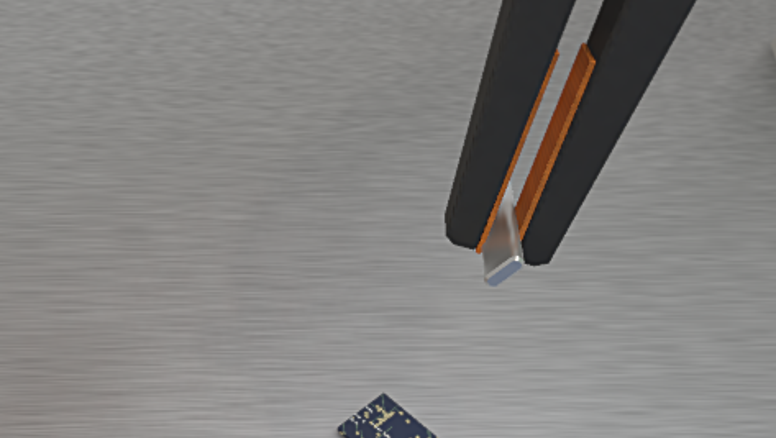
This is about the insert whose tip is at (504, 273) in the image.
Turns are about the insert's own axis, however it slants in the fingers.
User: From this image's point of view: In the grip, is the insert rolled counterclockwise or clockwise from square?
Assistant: clockwise

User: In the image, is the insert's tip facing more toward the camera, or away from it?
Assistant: toward
